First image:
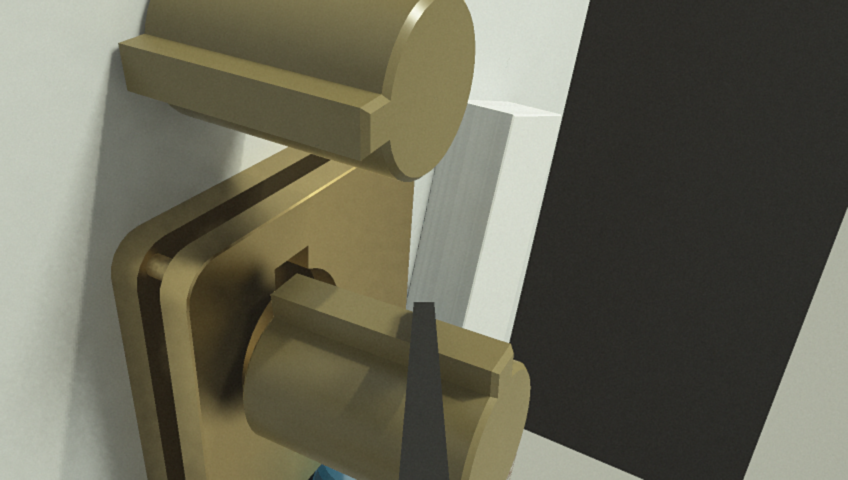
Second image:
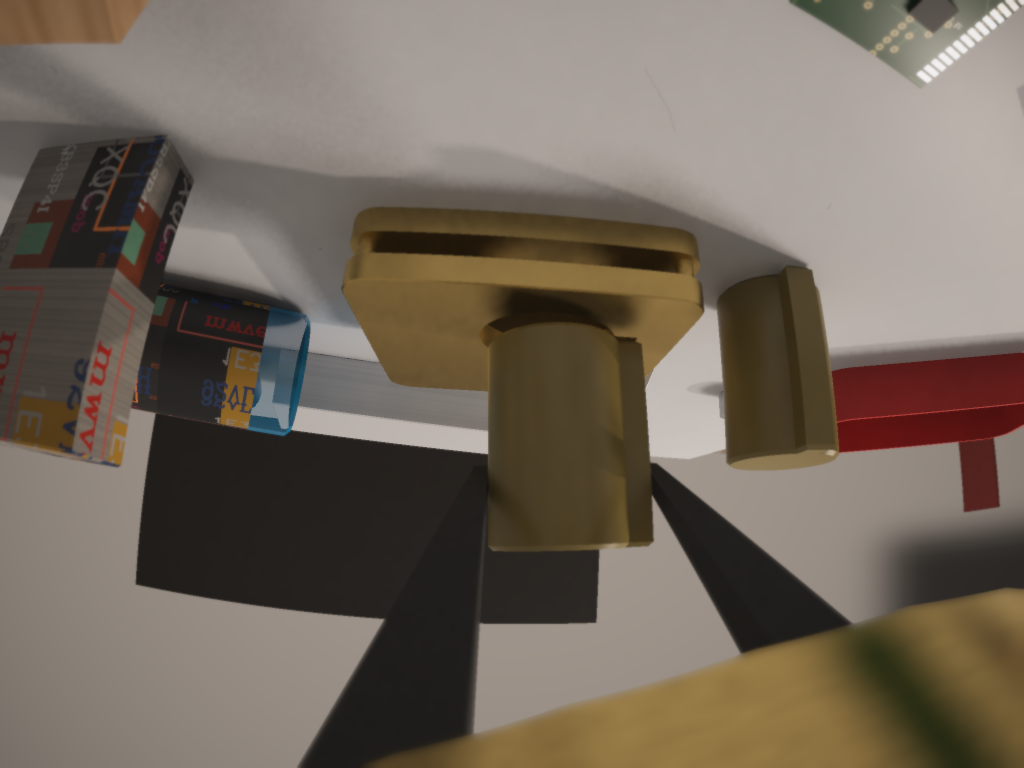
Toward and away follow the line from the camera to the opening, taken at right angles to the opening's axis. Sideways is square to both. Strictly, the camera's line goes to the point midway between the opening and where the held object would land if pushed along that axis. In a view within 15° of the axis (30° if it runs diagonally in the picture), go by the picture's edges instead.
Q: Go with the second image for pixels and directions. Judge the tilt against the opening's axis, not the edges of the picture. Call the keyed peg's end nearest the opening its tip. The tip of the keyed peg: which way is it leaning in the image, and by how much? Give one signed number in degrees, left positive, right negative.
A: 3°

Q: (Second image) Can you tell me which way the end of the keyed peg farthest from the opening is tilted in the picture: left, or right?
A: Right

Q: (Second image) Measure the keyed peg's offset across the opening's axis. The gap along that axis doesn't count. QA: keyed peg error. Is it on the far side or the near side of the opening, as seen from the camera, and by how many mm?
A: Near side, 7.9 mm

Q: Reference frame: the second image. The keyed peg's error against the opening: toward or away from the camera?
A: Toward

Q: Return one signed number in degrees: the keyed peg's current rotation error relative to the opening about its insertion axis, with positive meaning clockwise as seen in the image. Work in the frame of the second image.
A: -2

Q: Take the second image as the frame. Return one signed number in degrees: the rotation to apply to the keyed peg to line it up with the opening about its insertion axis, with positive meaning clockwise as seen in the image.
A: 2

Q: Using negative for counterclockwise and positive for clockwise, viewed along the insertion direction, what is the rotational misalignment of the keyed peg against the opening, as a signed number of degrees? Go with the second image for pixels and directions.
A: -2°

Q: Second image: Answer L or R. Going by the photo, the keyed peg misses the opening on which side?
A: R

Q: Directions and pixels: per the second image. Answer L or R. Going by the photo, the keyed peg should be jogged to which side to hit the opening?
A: L
